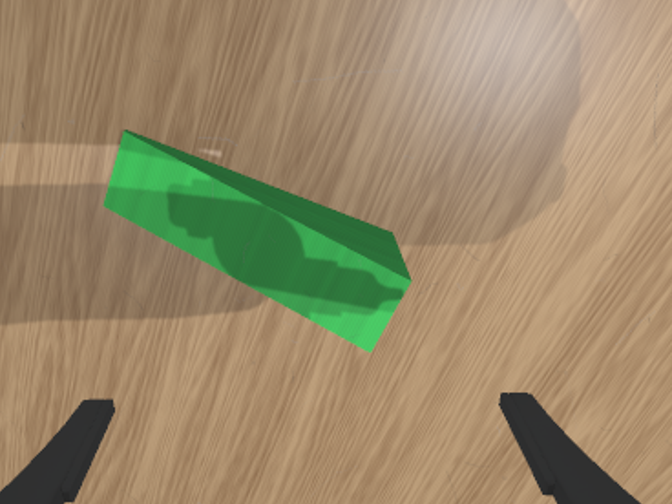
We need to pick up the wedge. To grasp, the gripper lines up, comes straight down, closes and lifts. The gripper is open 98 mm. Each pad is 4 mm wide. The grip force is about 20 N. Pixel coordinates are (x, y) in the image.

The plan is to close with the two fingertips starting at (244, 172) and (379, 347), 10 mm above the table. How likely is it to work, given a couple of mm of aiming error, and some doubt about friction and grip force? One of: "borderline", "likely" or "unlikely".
borderline
